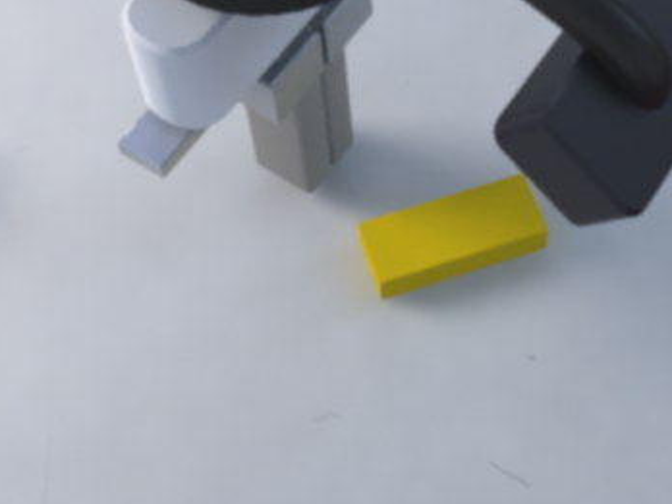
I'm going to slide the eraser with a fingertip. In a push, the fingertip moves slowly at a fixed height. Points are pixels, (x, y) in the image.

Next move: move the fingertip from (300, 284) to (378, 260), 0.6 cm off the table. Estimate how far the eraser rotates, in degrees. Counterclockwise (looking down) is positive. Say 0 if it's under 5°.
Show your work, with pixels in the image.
In the image, it goes mostly right.
The center of mass is at (453, 235).
The push's line passes through the center of mass.
Pushing right, through the center of mass, slides it with almost no turn.
Answer: 0
